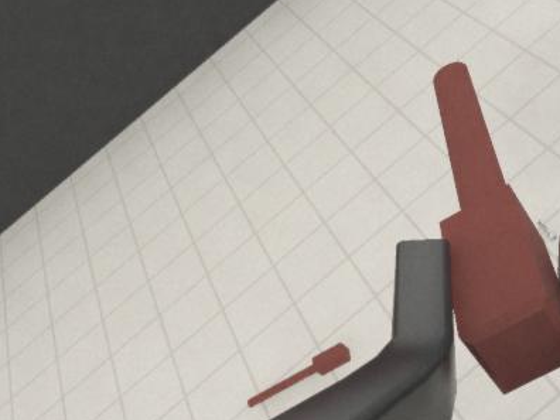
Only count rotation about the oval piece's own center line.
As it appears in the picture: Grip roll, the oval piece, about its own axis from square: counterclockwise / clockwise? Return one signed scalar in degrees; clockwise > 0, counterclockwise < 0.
-27.7

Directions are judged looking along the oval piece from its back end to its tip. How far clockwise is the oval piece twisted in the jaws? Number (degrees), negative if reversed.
-27.7

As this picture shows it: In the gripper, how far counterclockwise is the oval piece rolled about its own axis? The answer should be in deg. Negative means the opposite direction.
27.7

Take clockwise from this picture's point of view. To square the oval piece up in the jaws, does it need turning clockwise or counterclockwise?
Clockwise

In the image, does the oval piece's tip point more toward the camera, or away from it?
Away
